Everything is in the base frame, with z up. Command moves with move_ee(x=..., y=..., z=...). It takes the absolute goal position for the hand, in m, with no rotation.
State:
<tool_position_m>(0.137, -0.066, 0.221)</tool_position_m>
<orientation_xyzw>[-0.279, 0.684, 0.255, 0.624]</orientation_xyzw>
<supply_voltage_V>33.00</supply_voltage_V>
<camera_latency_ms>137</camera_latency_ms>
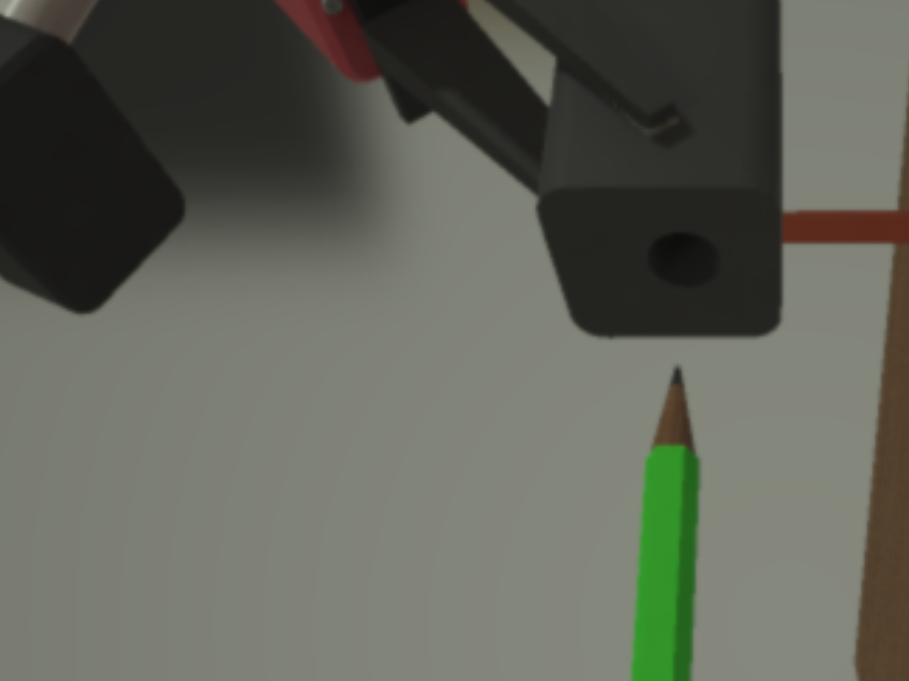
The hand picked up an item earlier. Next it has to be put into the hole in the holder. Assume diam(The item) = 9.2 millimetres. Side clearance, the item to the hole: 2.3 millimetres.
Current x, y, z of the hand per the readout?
(0.137, -0.066, 0.221)
